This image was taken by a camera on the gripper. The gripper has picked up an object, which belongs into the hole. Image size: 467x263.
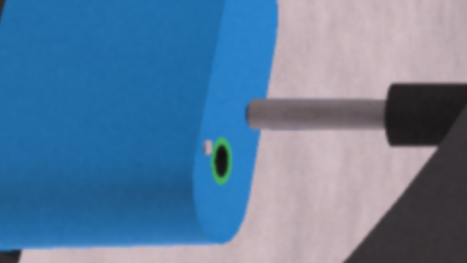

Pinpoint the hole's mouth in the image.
(221,161)
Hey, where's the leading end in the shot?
(249,114)
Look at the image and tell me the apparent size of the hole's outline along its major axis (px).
33
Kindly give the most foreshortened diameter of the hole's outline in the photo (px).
14
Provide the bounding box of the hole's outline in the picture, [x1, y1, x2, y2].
[214, 144, 228, 177]
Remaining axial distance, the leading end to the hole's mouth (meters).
0.0098 m
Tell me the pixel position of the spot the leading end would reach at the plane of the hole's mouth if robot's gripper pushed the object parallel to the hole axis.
(171,115)
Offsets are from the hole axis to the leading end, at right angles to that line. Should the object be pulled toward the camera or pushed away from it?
pushed
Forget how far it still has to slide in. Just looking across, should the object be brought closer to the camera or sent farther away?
farther away
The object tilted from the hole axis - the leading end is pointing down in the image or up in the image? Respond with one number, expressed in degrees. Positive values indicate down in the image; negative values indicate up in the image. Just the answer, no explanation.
-2
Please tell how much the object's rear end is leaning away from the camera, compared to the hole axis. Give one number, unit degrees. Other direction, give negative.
2
